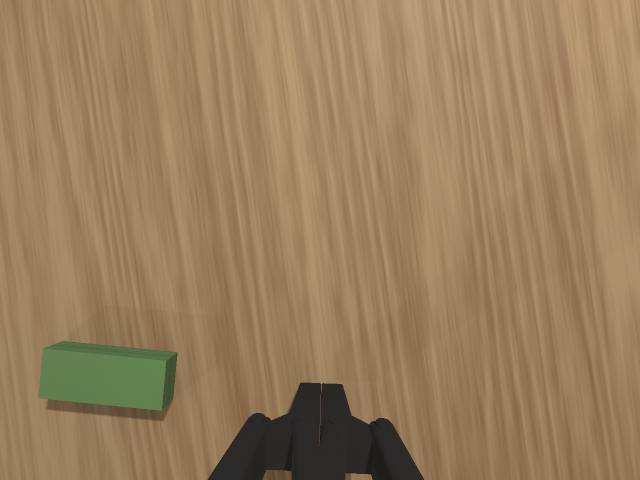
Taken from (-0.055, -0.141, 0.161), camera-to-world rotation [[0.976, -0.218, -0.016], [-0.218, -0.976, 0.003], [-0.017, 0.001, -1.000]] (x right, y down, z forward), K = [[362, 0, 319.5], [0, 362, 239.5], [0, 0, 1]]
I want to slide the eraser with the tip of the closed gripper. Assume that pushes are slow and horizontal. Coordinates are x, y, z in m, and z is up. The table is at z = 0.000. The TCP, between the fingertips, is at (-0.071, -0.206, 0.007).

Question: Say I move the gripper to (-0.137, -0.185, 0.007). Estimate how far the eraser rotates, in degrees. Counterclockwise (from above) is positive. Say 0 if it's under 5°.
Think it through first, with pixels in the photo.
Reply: The push goes from (320, 396) to (161, 381).
In the photo, it goes mostly left.
The center of mass is at (110, 374).
The push's line passes through the center of mass.
Pushing left, through the center of mass, slides it with almost no turn.
Answer: 0

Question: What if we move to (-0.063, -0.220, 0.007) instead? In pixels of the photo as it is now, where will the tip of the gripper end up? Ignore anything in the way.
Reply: (347, 424)
